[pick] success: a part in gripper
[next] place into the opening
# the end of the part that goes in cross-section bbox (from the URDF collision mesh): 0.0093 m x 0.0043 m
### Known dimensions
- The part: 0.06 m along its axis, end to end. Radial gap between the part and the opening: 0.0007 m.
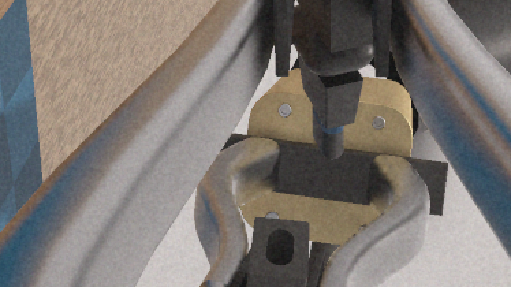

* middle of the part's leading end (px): (327, 143)
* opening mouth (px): (280, 246)
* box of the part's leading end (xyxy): [313, 129, 342, 158]
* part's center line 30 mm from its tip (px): (328, 15)
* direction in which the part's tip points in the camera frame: [-0.01, 0.87, 0.49]
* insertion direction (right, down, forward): [-0.13, 0.91, 0.40]
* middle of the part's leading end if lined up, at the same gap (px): (294, 142)
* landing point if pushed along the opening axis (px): (311, 247)
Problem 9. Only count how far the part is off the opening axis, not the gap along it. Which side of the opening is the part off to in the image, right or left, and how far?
Right, 6.5 mm
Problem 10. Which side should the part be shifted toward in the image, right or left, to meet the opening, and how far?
Left, 6.5 mm
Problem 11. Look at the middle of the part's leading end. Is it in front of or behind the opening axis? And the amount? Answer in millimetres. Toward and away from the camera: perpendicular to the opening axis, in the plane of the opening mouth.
behind, 1.1 mm
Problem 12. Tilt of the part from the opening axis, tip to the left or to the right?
right
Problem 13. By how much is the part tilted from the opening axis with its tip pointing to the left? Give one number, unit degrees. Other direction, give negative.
-7
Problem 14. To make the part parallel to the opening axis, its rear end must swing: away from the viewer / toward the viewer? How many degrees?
away, 6 deg
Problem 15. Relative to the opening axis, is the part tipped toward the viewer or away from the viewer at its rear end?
toward
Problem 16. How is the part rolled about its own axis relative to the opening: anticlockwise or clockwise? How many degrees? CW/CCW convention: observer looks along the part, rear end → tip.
anticlockwise, 21 deg
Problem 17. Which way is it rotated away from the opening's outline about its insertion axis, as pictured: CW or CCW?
CCW
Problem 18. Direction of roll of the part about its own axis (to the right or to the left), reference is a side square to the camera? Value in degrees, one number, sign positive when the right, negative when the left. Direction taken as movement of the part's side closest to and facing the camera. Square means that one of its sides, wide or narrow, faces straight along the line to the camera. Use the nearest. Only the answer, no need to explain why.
21
